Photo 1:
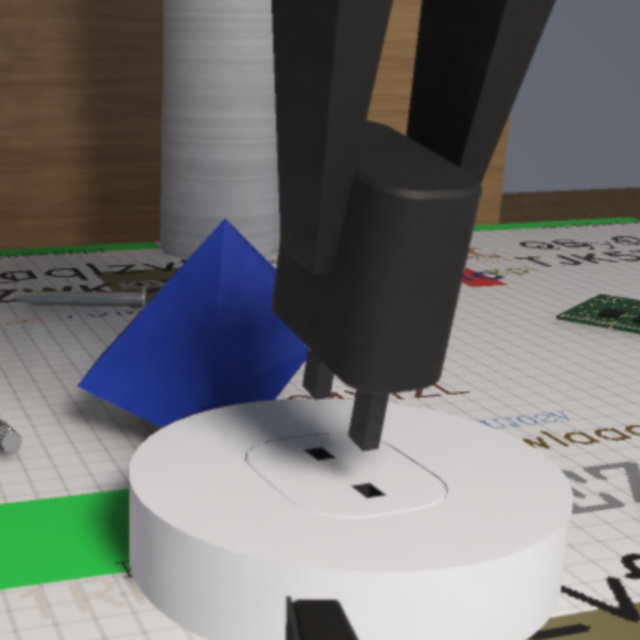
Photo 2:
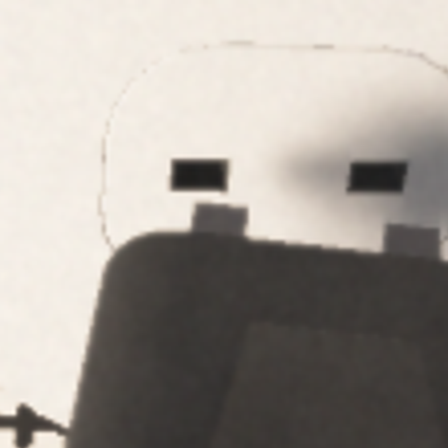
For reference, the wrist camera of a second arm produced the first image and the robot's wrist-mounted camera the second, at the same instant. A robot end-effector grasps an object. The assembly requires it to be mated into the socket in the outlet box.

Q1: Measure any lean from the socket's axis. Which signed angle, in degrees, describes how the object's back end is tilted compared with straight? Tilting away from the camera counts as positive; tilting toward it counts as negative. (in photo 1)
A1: -10°
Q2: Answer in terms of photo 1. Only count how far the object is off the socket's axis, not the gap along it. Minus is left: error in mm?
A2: -1.7 mm
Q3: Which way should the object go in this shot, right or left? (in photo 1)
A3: It should go right.
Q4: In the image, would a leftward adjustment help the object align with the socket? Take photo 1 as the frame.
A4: No
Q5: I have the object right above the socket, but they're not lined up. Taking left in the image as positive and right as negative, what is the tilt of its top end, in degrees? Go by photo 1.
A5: -5°
